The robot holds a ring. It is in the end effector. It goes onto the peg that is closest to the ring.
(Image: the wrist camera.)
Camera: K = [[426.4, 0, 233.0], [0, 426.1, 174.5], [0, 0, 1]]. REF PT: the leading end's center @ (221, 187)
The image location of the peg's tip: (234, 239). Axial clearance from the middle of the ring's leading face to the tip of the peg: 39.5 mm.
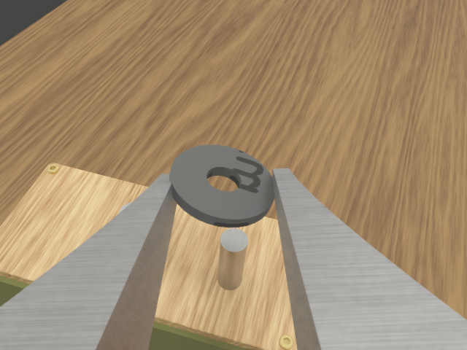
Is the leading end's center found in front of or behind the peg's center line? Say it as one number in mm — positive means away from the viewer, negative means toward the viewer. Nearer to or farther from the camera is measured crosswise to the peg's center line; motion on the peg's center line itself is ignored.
-4
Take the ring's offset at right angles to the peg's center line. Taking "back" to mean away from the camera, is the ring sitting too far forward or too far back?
too far forward
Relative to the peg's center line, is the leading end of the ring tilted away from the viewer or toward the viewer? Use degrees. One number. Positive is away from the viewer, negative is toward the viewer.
-8
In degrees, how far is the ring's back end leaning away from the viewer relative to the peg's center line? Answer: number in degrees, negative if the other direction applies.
8
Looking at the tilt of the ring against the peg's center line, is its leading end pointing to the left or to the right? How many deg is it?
9° left
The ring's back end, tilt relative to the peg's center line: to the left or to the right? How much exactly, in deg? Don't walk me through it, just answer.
9° right
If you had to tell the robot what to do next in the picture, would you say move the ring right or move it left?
I'd say move it right.
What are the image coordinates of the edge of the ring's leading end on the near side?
(218, 227)
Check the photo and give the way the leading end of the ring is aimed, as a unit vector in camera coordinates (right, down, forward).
[-0.23, 0.73, 0.64]
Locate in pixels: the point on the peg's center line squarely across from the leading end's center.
(241, 180)
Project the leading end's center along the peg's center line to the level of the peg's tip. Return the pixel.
(217, 246)
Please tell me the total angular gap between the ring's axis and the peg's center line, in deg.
12
